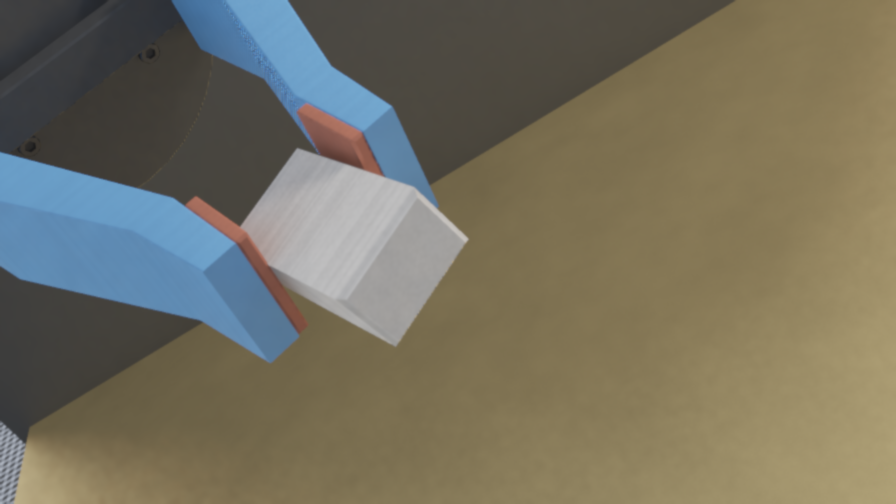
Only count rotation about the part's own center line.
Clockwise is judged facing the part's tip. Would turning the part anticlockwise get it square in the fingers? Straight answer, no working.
no

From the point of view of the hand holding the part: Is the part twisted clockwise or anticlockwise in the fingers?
clockwise
